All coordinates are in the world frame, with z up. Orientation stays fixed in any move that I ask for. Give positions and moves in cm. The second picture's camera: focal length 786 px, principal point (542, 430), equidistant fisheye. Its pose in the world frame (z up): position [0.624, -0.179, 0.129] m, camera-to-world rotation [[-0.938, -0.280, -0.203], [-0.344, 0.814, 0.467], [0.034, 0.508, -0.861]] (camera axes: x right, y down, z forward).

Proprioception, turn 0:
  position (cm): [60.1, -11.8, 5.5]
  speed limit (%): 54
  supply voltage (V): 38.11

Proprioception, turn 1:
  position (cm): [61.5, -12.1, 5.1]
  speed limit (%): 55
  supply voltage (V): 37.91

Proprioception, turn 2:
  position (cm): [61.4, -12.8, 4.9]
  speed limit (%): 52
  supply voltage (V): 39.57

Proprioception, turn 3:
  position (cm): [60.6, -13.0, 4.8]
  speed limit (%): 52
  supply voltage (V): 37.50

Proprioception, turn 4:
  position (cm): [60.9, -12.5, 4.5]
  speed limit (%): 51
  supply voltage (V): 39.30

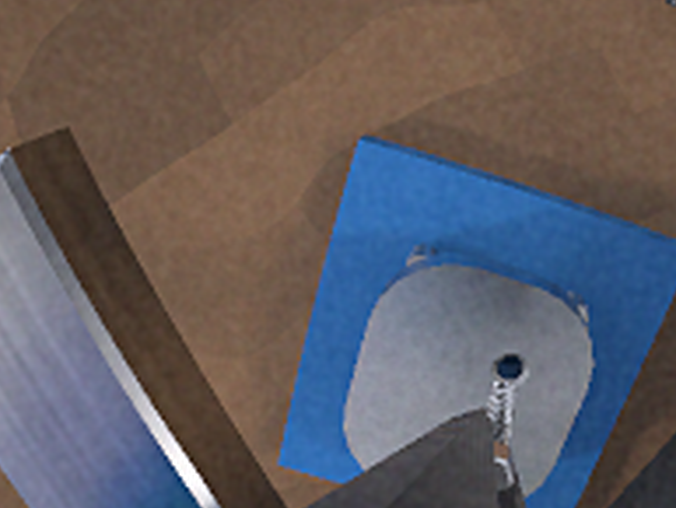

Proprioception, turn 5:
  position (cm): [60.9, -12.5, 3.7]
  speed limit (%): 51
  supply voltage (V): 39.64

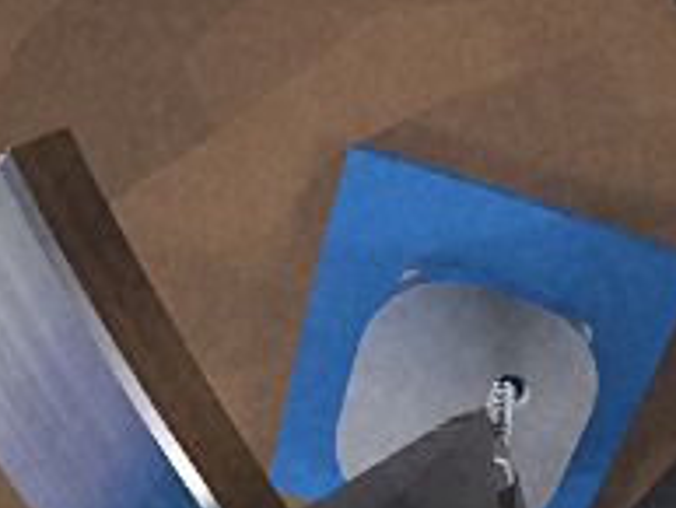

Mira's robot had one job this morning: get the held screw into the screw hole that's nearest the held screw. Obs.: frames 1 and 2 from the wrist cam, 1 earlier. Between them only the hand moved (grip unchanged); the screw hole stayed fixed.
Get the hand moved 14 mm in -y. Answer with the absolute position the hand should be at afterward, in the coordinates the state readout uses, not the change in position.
[60.9, -13.9, 3.7]

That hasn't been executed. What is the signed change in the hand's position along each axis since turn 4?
[0.0, 0.0, -0.8]

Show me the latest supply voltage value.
39.64 V

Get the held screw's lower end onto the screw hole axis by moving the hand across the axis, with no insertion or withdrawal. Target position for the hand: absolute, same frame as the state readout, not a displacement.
[60.7, -12.3, 3.7]
